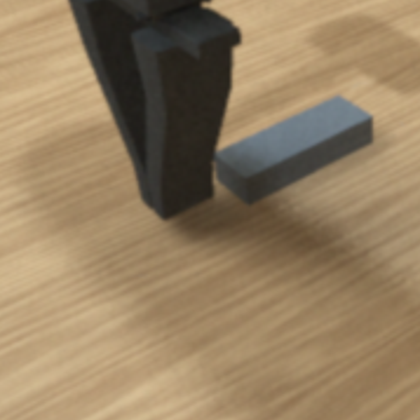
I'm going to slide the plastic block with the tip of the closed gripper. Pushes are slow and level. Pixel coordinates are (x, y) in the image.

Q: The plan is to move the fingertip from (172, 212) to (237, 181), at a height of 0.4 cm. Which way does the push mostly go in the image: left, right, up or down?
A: right

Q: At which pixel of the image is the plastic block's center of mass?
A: (296, 147)

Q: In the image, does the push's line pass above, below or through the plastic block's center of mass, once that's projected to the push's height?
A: Through it

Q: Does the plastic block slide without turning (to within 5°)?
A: Yes
